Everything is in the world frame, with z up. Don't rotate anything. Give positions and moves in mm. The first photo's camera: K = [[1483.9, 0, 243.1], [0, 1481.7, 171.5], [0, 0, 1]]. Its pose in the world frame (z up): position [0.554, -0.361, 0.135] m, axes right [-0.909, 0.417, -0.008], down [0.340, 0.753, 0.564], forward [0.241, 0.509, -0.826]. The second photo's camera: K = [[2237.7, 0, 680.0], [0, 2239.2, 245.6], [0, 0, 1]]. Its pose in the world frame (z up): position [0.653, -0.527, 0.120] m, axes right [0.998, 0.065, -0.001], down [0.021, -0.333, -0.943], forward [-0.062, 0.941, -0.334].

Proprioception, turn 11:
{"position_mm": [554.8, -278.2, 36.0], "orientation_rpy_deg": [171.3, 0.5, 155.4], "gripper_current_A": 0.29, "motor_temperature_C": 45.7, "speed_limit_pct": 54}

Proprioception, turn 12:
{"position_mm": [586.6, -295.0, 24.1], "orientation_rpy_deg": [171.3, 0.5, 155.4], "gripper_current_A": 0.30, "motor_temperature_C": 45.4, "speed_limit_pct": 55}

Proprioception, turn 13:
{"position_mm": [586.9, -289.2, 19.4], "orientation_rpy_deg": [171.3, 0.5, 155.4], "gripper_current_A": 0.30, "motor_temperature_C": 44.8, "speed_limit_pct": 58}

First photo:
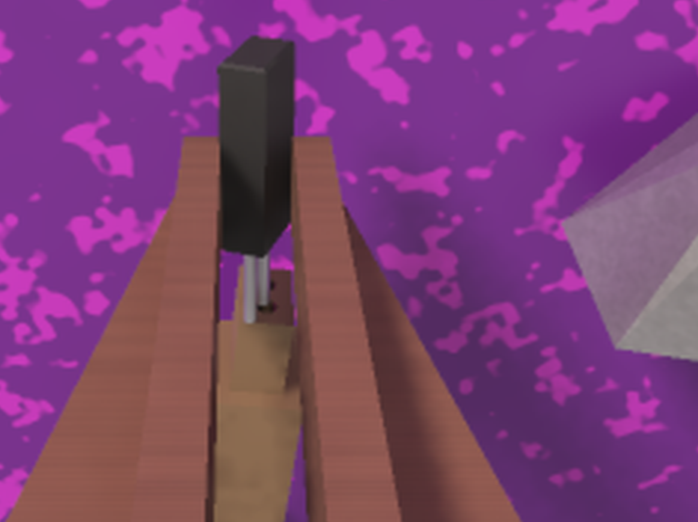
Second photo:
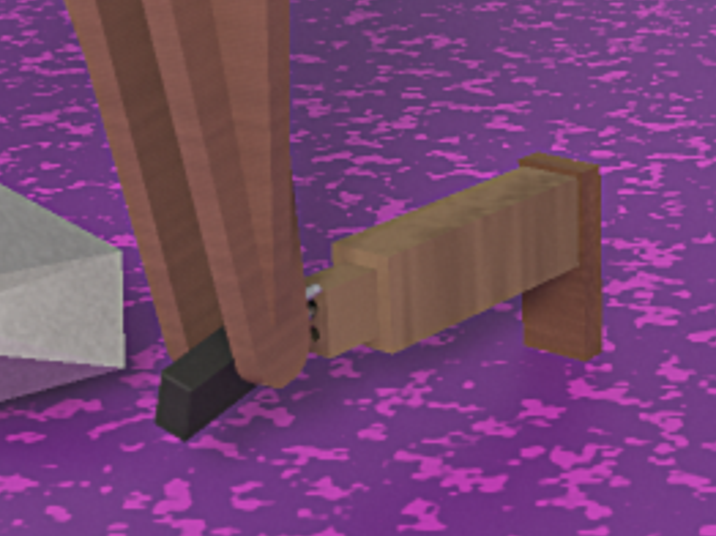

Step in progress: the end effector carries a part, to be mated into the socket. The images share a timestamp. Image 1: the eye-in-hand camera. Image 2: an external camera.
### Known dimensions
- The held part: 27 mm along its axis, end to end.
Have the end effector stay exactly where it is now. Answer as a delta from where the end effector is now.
[0.0, 0.0, 0.0]
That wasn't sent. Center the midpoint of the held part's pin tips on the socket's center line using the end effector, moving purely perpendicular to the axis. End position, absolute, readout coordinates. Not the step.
[586.0, -288.7, 16.3]
